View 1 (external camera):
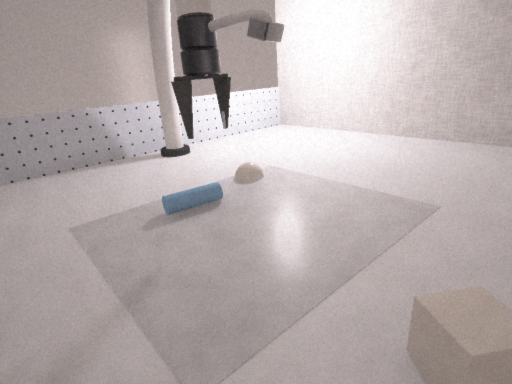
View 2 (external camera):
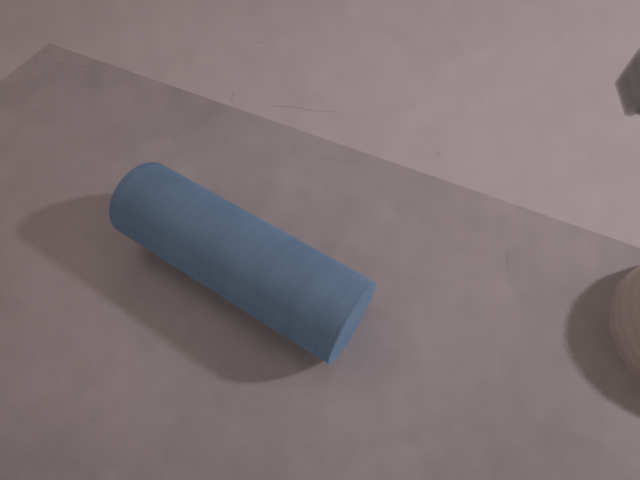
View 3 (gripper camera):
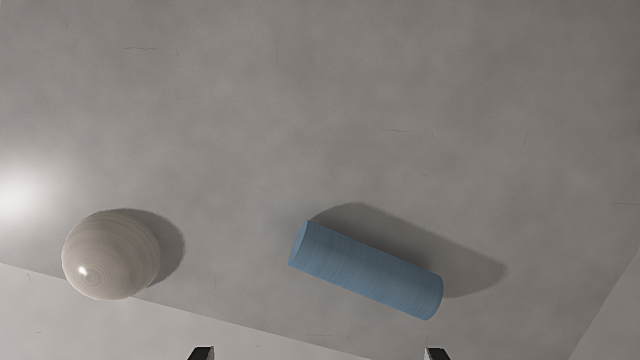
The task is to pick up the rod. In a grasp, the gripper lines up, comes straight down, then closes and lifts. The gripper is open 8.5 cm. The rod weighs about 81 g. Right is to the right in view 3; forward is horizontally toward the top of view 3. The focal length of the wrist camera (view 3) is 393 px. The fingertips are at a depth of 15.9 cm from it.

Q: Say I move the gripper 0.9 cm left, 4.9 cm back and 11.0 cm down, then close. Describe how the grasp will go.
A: A finger hits the rod on the way in.

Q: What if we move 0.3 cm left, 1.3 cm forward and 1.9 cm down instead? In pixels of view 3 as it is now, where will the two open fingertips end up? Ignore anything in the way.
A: (216, 296) and (410, 298)

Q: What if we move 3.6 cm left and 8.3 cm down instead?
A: (190, 252) and (331, 252)

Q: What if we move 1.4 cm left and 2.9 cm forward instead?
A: (171, 290) and (394, 291)

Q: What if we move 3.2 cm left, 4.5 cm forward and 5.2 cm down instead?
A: (170, 201) and (341, 202)
